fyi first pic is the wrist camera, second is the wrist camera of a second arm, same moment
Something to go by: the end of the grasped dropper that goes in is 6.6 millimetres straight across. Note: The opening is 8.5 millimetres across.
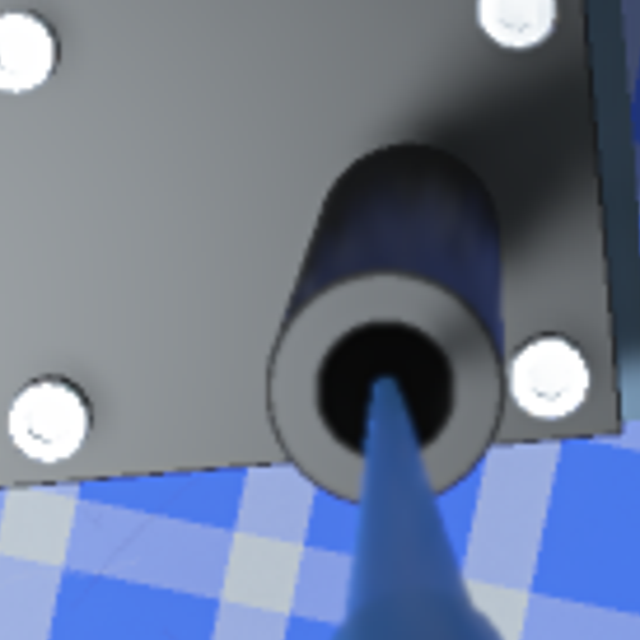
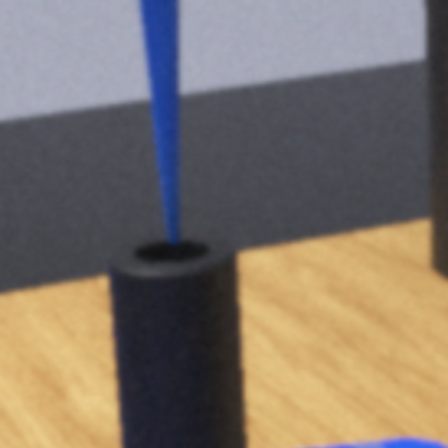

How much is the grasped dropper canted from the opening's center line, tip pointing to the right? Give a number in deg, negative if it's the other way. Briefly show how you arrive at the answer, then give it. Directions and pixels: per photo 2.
Tip at [174, 240]
20 mm back along its center line: [163, 63]
If it were straight, that would be at [163, 60]
The difference has a component of 0.1 px to the right
At about 9.57 px/mm, that's 0.1 / 9.57 = 0.0 mm
Its tail end leans asin(0.0 / 20) = 0° that way
Final answer: 0
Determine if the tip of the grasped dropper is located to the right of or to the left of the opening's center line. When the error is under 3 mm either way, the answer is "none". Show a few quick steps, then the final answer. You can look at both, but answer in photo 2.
Tip at [174, 240], opening at [171, 251]
Gap along the axis ≈ 1.2 mm
Pushed straight in, it lands at [175, 251]
Its miss has a component of 3.2 px to the right
Scale that way ≈ 9.2 px/mm
Offset = 3.2 / 9.2 = 0.3 mm
Final answer: none
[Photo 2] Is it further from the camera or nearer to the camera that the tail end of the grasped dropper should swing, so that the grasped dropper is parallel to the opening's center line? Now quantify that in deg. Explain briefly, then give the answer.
If it were straight, the grasped dropper would be seen about 73° from end-on
It's seen about 69° from end-on
Its tail end leans 73 - 69 = 4° nearer to the camera, so its tip points further from the camera
Final answer: further, 4°
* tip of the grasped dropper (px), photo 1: [385, 389]
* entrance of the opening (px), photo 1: [385, 390]
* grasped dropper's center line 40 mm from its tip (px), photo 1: [409, 623]
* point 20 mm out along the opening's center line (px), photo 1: [371, 481]
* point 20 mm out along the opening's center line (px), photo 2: [160, 72]
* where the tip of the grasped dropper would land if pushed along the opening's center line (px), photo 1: [386, 384]
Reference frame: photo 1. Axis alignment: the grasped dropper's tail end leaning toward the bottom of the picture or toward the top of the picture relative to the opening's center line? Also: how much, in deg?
down, 1°
